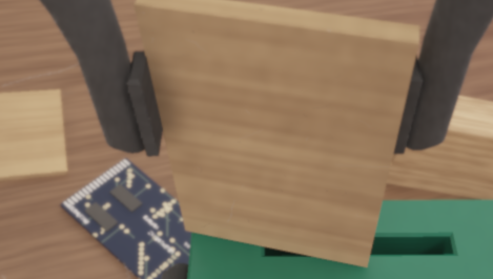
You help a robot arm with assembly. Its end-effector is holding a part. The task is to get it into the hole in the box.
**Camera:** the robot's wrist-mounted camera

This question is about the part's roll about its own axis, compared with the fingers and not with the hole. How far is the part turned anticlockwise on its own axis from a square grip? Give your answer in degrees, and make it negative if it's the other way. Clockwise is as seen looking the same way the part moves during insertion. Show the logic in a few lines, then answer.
Across its tip, its midline runs from (188,224) to (367,260)
Square in the fingers, that would run from (184,242) to (368,241)
So it's rolled about 13° clockwise
So: -13
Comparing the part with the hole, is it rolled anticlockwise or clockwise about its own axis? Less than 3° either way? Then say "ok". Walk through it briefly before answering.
Across its tip, its midline runs from (188,224) to (367,260)
Matched to the hole, that would run from (184,242) to (368,241)
So it's rolled about 13° clockwise
So: clockwise
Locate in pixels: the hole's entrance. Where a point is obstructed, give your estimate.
(358,244)
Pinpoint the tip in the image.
(275,241)
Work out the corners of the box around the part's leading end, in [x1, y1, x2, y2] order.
[185, 217, 369, 267]
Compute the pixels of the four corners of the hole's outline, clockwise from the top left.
(264,236), (450,234), (454,253), (264,254)
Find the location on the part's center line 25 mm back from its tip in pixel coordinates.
(274,155)
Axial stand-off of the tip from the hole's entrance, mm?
0.2 mm
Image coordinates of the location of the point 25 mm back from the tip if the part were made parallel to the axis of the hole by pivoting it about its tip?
(274,156)
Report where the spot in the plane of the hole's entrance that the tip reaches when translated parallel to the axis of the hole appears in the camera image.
(275,242)
